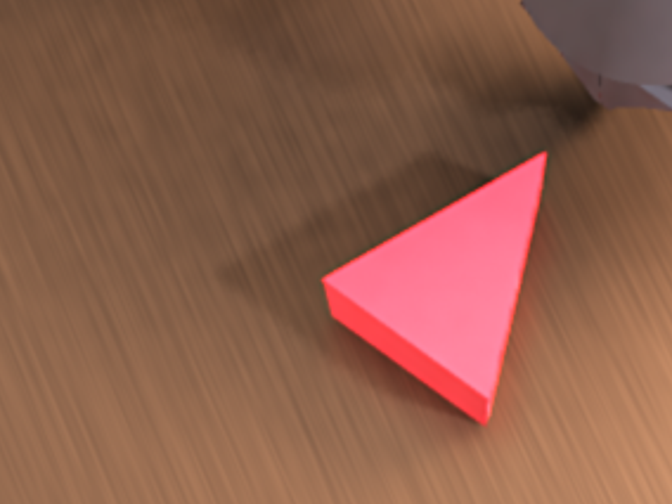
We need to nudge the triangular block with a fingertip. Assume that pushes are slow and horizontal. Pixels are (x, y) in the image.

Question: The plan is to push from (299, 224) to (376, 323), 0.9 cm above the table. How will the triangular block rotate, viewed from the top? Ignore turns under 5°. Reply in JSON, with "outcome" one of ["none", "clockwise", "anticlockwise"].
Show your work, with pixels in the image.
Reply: In the image, it goes mostly down.
The center of mass is at (452, 294). Projected to the push's height, it's at (452, 305).
The push's line passes left of the center of mass.
Pushing down, left of the center of mass, turns it counterclockwise.
Answer: {"outcome": "anticlockwise"}
